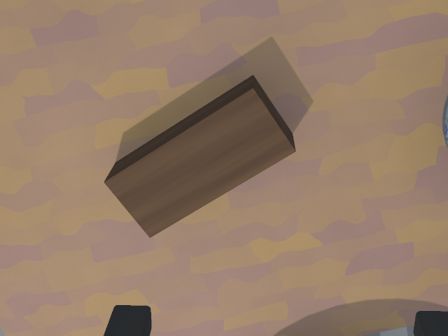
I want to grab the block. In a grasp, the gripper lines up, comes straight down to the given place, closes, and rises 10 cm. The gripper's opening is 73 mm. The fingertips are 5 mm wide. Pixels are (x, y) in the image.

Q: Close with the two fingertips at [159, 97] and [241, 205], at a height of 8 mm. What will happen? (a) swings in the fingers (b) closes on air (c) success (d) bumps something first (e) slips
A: c
